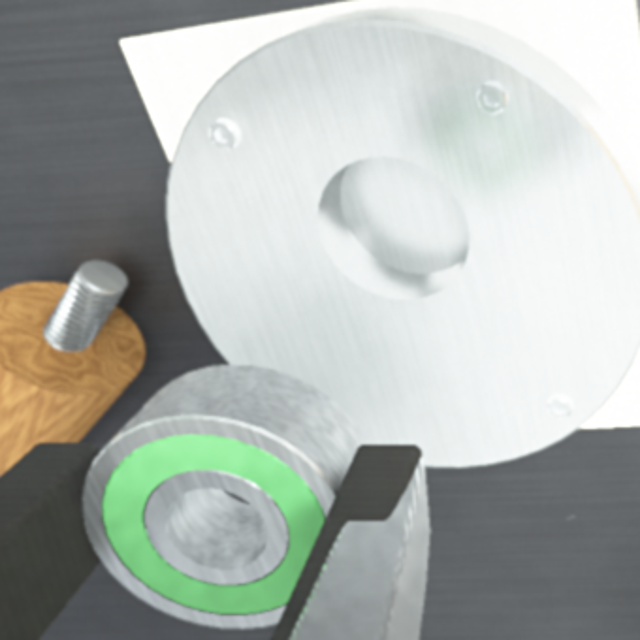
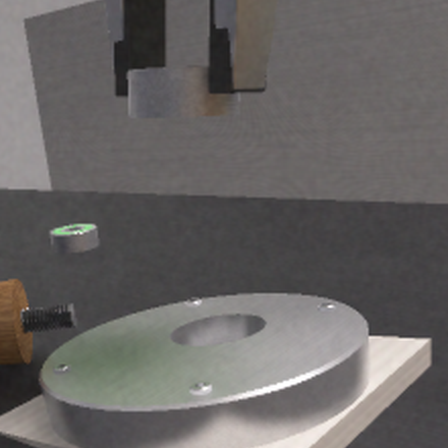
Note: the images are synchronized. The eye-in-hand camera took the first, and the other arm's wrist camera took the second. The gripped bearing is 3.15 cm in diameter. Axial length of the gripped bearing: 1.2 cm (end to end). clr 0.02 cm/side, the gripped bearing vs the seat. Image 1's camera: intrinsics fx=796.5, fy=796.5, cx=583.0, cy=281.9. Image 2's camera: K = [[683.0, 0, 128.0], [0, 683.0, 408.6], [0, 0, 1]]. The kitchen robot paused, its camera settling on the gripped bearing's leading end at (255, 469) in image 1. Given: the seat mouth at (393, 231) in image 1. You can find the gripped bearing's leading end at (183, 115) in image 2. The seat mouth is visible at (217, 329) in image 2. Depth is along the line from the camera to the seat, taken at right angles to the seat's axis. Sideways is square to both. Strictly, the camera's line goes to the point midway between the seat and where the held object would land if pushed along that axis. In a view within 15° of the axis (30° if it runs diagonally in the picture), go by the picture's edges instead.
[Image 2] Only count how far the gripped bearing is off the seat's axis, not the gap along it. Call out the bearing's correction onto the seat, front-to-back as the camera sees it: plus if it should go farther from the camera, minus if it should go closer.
+5.4 mm
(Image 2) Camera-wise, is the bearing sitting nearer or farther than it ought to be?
nearer
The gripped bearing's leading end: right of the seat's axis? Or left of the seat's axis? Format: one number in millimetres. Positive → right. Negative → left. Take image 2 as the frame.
-1.0
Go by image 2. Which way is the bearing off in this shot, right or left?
It's off to the left.
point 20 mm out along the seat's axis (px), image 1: (356, 277)
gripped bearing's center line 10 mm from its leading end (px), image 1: (223, 519)
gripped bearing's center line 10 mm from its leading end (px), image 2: (183, 76)
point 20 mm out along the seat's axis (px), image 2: (209, 269)
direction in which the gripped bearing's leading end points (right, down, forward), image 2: [0.03, 0.91, 0.42]
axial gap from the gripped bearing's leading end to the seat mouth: 66.3 mm
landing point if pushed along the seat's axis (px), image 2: (215, 334)
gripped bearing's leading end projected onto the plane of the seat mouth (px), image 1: (410, 251)
